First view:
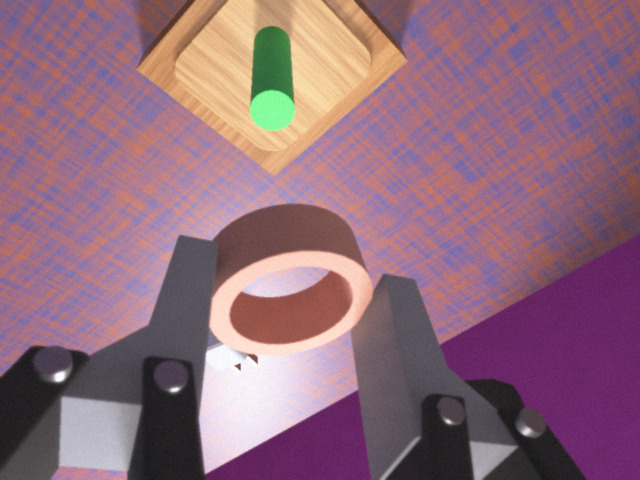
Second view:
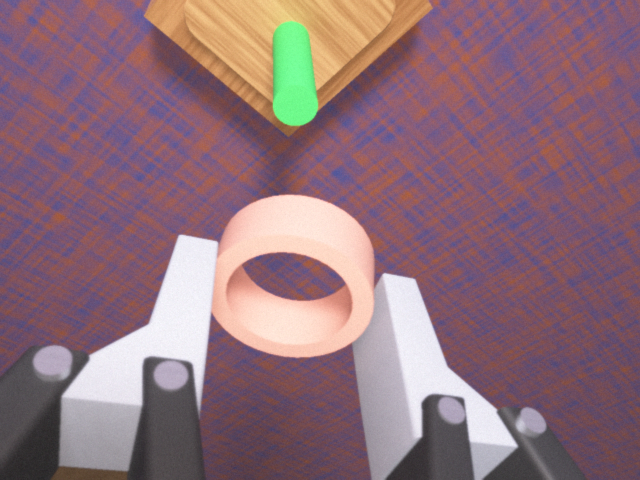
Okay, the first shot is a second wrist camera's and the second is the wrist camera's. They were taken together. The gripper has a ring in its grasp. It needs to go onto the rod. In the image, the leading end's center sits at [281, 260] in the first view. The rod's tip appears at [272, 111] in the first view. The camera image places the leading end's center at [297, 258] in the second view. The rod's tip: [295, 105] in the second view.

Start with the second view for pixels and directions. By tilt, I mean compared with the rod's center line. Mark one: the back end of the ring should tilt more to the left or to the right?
right
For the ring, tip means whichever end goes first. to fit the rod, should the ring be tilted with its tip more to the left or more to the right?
left
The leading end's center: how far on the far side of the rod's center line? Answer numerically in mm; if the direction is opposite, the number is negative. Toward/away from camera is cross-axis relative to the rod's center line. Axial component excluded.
0.7
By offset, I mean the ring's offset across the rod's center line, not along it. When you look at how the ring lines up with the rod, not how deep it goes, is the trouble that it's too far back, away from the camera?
Yes
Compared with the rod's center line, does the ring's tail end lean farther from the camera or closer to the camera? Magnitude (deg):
closer, 5°
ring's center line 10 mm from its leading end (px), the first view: [289, 296]
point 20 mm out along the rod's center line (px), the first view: [272, 147]
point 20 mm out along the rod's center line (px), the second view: [297, 141]
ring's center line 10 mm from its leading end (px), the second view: [290, 290]
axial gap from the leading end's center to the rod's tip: 65.4 mm
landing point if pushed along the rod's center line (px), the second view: [289, 108]
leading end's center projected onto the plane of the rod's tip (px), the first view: [278, 108]
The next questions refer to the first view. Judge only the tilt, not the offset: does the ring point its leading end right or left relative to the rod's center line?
left
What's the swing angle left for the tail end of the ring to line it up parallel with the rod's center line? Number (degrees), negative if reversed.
9
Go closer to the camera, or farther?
Farther.
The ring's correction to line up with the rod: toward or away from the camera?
Away
